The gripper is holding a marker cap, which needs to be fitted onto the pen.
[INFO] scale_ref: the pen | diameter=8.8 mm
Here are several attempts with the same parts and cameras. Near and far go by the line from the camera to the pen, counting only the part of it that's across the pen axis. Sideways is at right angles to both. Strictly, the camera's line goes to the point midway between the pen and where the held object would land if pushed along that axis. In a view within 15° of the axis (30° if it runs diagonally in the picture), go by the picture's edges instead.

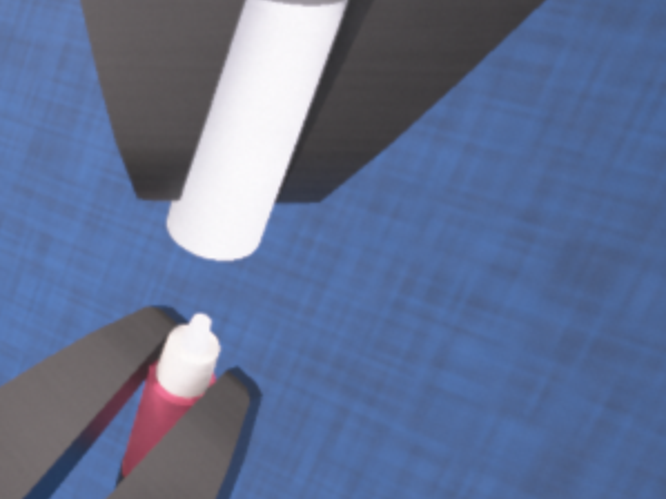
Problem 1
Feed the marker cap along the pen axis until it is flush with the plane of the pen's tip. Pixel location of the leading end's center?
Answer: [184, 317]
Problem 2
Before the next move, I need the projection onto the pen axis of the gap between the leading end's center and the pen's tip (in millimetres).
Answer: 18 mm

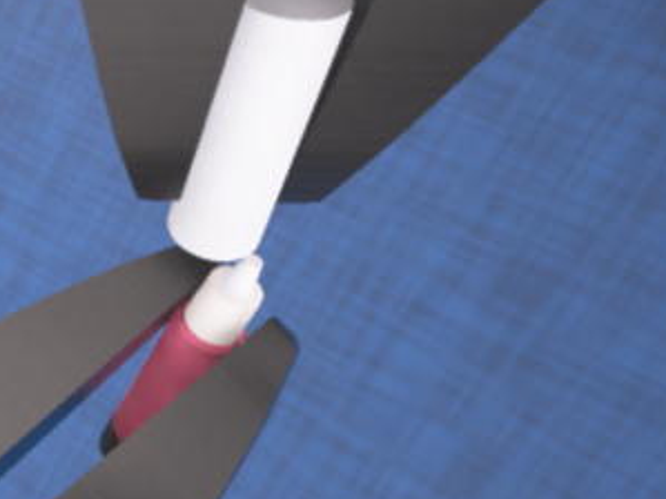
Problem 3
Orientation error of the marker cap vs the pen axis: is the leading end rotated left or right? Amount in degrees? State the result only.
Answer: Right, 9°
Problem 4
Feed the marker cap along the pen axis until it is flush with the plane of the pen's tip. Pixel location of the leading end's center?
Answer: [203, 244]
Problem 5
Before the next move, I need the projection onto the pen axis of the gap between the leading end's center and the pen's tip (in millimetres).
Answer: 3 mm
